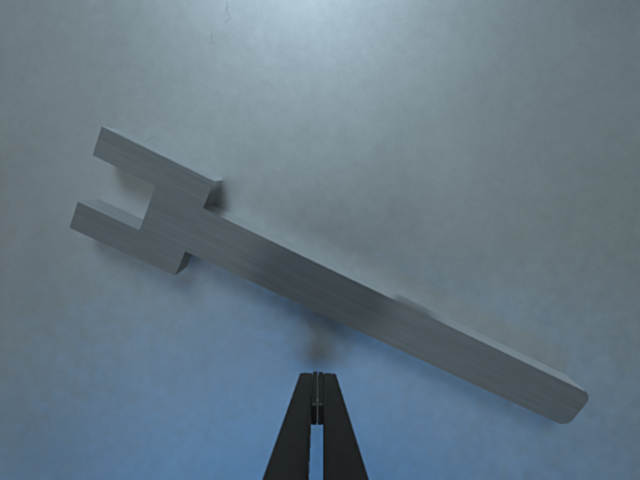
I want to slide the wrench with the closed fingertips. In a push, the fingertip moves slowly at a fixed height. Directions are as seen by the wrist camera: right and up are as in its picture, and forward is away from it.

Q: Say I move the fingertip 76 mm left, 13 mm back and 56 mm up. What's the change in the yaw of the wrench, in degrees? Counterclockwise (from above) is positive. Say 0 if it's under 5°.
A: 0
